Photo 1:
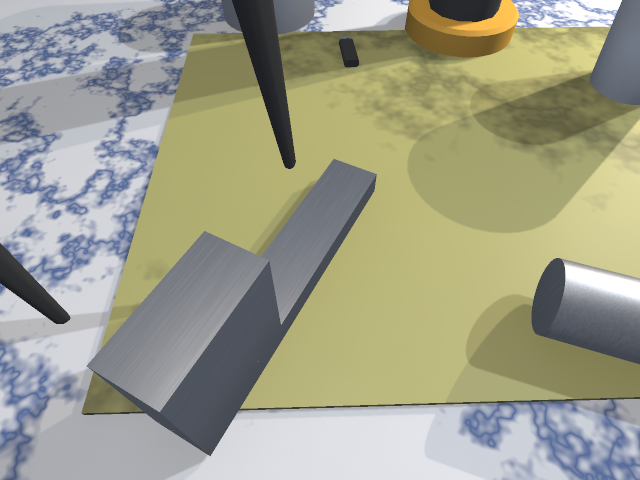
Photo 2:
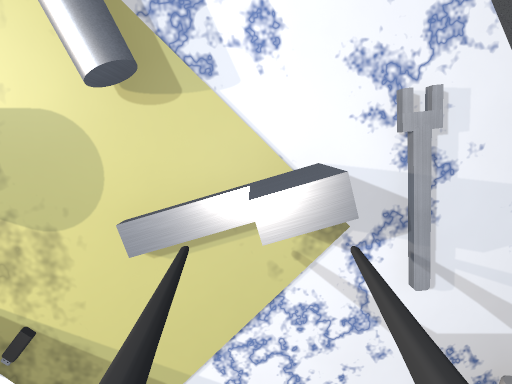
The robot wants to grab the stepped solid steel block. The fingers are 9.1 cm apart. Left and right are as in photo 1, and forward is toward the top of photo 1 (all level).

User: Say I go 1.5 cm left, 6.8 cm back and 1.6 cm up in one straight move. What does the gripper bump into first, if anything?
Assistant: Nothing
